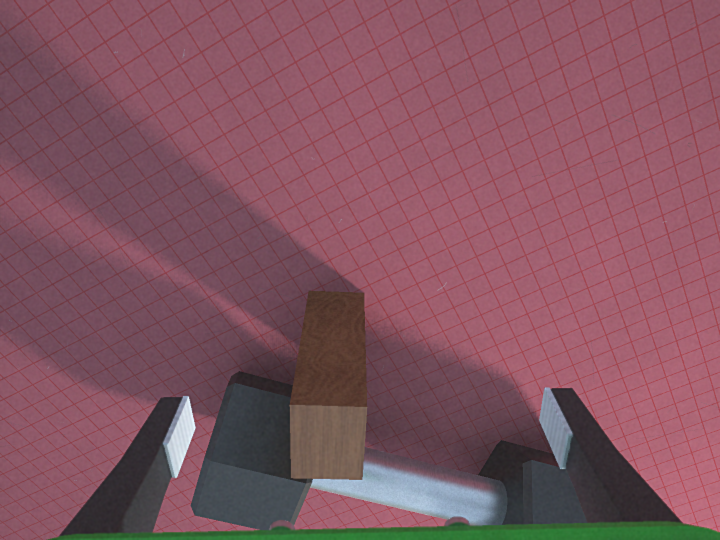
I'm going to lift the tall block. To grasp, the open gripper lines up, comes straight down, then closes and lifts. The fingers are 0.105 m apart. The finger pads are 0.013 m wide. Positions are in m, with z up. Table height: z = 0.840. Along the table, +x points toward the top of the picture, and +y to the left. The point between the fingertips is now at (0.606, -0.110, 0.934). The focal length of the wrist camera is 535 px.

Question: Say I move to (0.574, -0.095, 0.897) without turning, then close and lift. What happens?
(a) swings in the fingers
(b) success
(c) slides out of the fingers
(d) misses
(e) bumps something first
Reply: b

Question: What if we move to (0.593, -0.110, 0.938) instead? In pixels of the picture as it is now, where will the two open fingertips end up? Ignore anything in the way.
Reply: (194, 454) and (539, 446)

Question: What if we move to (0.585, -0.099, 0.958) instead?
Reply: (138, 527) and (517, 519)

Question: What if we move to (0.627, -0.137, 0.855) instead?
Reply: (303, 240) and (556, 234)
